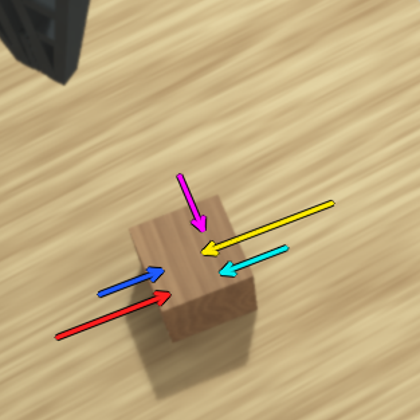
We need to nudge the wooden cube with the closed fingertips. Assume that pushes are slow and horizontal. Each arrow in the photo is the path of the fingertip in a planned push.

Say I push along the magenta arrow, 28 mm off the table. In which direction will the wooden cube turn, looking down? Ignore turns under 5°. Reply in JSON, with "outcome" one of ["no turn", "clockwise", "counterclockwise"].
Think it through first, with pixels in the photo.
The push goes from [179, 176] to [202, 229].
In the photo, it goes mostly down.
The center of mass is at [194, 270]. Projected to the push's height, it's at [192, 260].
The push's line passes right of the center of mass.
Pushing down, right of the center of mass, turns it clockwise.
Answer: {"outcome": "clockwise"}
